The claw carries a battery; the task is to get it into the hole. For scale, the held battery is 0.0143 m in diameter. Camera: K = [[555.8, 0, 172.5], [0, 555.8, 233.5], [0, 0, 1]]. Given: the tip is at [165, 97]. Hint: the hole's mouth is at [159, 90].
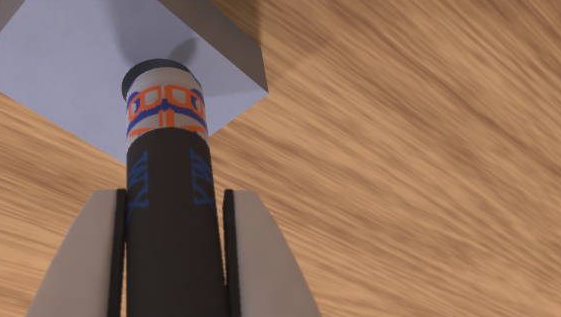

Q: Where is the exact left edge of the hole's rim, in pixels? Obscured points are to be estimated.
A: [121, 90]
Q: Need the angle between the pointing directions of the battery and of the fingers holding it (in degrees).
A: 3.7
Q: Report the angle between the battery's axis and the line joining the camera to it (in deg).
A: 40.9
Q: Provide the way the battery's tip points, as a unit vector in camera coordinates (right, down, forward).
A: [-0.05, -0.82, 0.58]
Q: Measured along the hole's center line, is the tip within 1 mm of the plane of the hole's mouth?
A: No
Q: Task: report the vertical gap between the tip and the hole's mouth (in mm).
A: 6.6
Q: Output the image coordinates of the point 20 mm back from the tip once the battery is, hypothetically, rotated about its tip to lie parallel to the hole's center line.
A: [166, 180]
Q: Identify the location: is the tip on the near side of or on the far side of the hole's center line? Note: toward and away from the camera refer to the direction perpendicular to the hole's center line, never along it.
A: Near side
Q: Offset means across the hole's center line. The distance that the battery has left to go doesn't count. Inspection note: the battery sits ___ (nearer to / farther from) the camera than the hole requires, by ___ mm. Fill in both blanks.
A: Nearer to, 4.0 mm
